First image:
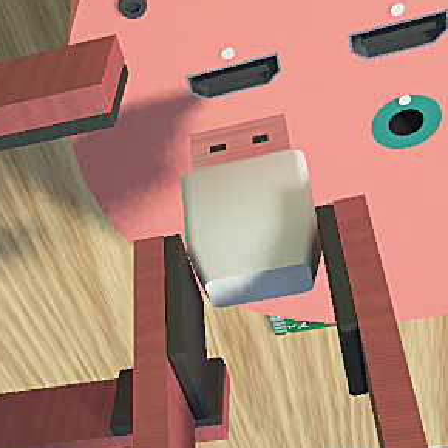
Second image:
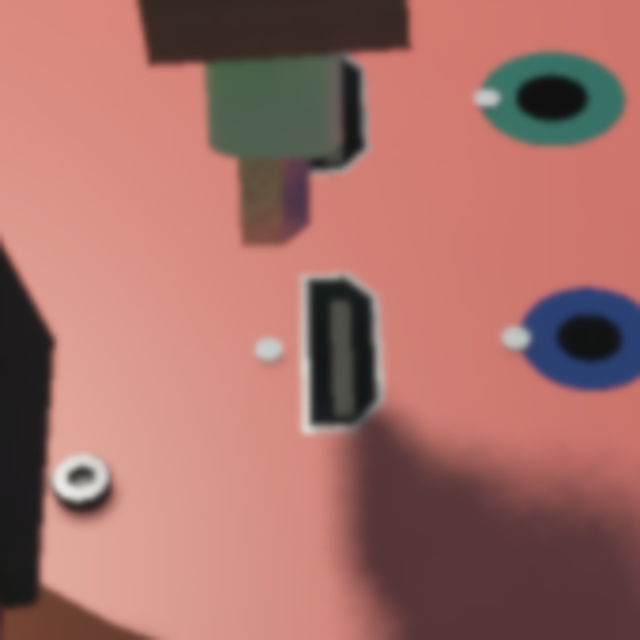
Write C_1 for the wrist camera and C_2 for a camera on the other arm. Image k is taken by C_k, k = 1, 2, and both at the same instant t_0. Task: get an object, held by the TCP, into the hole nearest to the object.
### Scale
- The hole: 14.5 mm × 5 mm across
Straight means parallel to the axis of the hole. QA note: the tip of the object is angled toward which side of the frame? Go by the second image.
Left

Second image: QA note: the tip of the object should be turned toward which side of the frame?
Right

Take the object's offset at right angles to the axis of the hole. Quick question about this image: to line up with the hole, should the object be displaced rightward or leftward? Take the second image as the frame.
It should be displaced rightward.

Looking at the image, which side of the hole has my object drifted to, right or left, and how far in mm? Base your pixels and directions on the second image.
Left, 3.5 mm

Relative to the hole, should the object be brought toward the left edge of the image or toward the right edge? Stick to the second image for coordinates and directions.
It should be brought toward the right edge.
